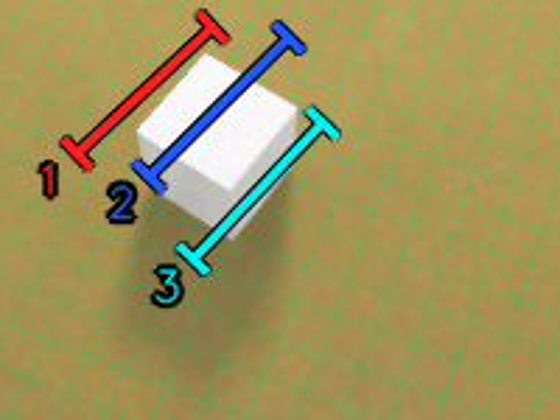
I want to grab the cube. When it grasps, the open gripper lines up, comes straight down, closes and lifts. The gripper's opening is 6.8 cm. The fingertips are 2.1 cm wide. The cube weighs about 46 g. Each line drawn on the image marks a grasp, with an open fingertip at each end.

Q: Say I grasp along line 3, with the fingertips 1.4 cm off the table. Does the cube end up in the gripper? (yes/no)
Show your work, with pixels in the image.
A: Open fingertips: [193, 259] and [322, 123]
Way in: clear.
The fingers overlap it by 2.3 cm from their tips.
Width at the pads: 3.7 cm
Once gripped, the pads press on it head-on.
Weight: about 46 g
Center of mass: [219, 148], 1.6 cm horizontally from the middle of where it's gripped
The pads can hold that.
Answer: yes
